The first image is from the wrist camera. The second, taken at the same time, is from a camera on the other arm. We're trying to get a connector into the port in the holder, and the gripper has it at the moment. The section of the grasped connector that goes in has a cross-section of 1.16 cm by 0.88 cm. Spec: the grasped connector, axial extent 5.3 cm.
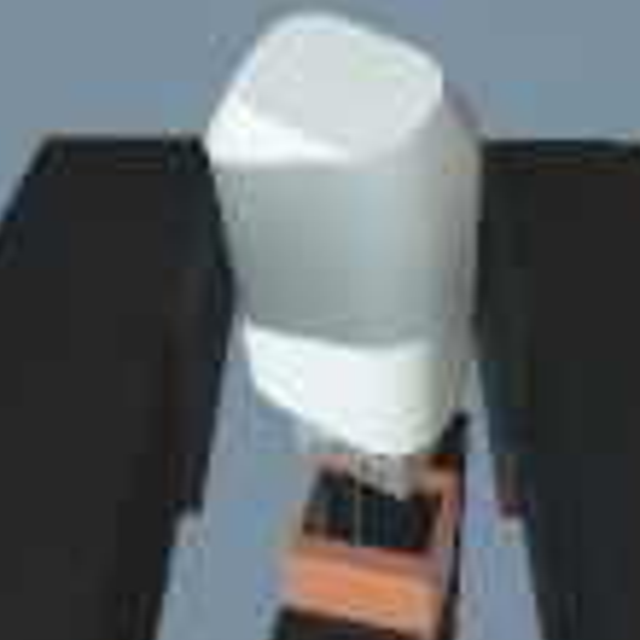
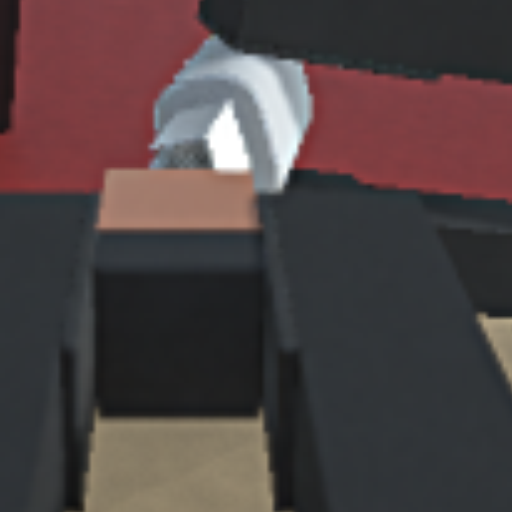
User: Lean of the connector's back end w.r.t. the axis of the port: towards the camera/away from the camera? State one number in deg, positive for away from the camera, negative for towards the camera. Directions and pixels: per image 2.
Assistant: +1
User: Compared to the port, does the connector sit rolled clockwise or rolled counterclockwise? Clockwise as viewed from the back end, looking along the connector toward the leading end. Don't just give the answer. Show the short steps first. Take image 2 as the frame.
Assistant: Across its leading end, its midline runs from [177, 142] to [206, 238]
Matched to the port, that would run from [192, 141] to [191, 239]
So it's rolled about 17° clockwise
Answer: clockwise
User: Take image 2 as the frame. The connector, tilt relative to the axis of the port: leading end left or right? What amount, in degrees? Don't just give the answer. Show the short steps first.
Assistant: Leading end at [192, 191]
50 mm back along its center line: [260, 77]
If it were straight, that would be at [188, 70]
The difference has a component of 71.6 px right
At about 6.79 px/mm, that's 71.6 / 6.79 = 10.5 mm
Its back end leans asin(10.5 / 50) = 12° that way, so its leading end points left
Answer: left, 12°
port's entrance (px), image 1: [372, 513]
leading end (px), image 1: [367, 445]
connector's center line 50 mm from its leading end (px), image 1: [341, 111]
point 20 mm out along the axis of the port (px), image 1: [372, 382]
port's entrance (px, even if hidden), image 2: [178, 235]
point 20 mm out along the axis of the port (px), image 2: [178, 169]
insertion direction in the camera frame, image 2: [0.00, 0.37, -0.93]
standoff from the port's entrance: 12.5 mm
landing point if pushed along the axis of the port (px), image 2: [193, 234]
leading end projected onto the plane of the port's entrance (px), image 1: [368, 524]
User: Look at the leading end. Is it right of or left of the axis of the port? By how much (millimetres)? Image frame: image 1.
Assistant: left, 0.5 mm
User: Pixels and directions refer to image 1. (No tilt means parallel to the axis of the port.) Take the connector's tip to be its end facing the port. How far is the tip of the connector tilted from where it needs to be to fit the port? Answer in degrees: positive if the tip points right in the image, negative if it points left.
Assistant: +2°
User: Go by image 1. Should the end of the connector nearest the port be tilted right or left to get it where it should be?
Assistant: left
